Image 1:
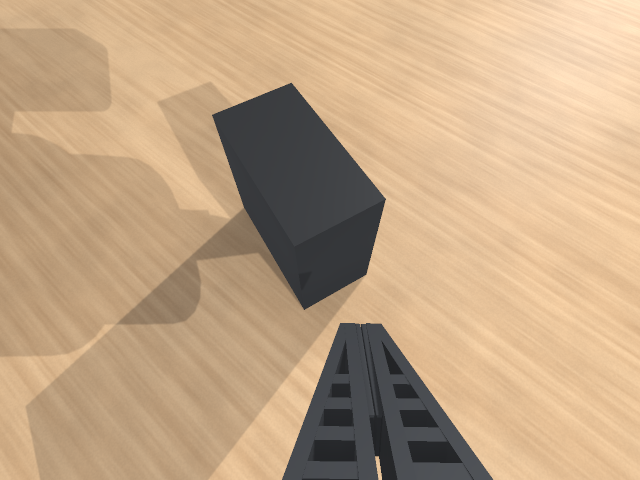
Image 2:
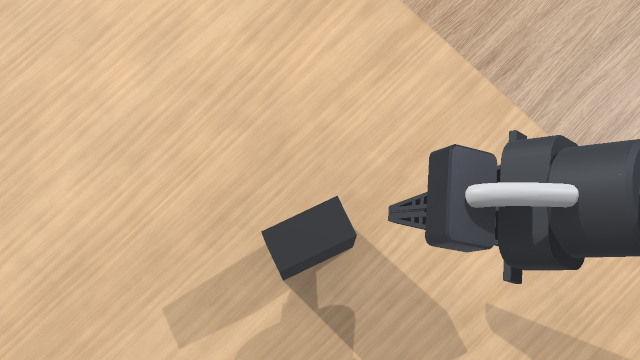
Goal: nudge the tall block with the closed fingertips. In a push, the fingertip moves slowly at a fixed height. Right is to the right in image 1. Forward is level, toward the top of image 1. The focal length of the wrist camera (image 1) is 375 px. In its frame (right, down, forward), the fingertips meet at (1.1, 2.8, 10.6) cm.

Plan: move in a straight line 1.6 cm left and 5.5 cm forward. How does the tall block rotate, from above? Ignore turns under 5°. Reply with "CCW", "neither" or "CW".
neither

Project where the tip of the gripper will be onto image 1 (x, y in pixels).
(305, 182)

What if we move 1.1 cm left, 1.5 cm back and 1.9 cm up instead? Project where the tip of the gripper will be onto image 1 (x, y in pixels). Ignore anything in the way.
(321, 389)

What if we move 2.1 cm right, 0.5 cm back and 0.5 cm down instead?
(433, 360)
